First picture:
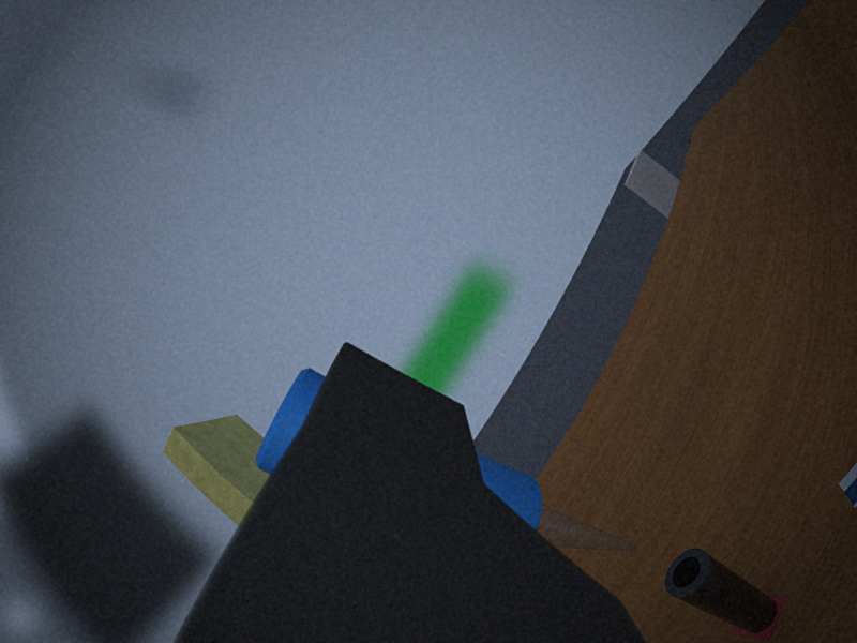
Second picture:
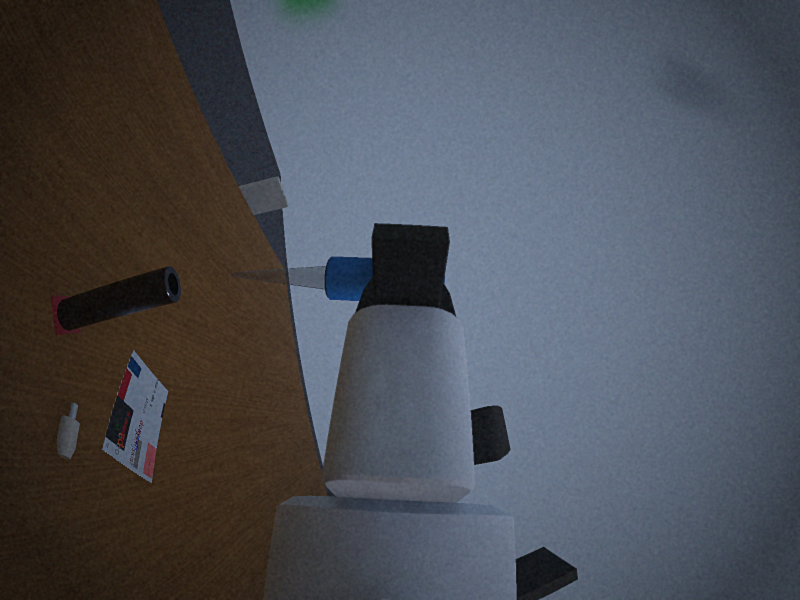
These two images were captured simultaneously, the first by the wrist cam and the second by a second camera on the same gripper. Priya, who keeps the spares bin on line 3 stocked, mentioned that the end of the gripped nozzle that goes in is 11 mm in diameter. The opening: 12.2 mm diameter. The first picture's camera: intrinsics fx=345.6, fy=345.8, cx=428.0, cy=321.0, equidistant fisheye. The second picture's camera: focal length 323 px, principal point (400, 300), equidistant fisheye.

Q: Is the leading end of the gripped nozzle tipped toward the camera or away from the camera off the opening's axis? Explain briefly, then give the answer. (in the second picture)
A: If it were straight, the gripped nozzle would be seen about 75° from end-on
It's seen about 59° from end-on
Its tail end leans 75 - 59 = 16° toward the camera, so its leading end points away from the camera
Answer: away
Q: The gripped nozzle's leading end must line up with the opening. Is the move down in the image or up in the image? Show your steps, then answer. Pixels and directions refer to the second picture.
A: Leading end at (232, 274), opening at (173, 284)
Gap along the axis ≈ 35.2 mm
Pushed straight in, it lands at (171, 289)
Its miss has a component of 4.6 px down in the image
Scale that way ≈ 1.93 px/mm
Offset = 4.6 / 1.93 = 2.4 mm
Answer: up
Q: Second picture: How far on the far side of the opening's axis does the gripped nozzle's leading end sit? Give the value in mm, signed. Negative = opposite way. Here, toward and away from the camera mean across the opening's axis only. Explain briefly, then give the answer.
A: The second picture: leading end at (232, 274), opening at (173, 284)
The first picture: leading end at (633, 547), opening at (686, 572)
Let g be the gap along the axis, d the offset away from the second picture's camera, and s the offset downward in the second picture
s ≈ 2.4 mm
In the second picture it looks 30.4 mm out along the axis: 0.9 g + 0.43 d = 30.4
In the first picture it looks 2.0 mm across the axis (down is positive): -0.91 d - 0.42 s = 2.0
Solving: g = 35.4 mm, d = -3.3 mm
Answer: -3.3
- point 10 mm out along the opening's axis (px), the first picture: (672, 563)
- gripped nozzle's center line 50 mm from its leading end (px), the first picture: (515, 517)
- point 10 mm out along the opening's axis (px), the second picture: (189, 279)
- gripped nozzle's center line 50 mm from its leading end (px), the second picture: (327, 277)
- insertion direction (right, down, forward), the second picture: [-0.95, 0.20, -0.23]
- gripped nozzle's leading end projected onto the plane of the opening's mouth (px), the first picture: (688, 580)
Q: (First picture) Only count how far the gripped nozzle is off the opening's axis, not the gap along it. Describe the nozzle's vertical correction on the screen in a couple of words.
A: Move it up
